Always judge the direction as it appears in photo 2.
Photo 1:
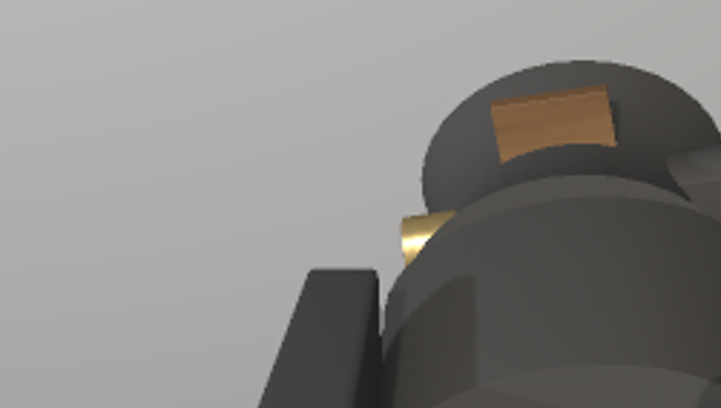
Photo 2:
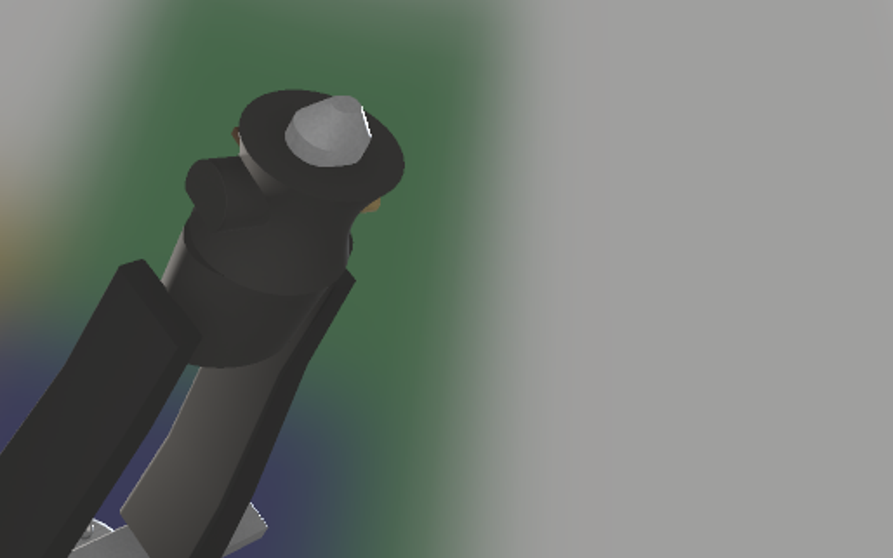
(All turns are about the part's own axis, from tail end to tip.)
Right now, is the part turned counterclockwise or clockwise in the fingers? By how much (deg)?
clockwise, 9°
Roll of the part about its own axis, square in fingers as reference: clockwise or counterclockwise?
clockwise
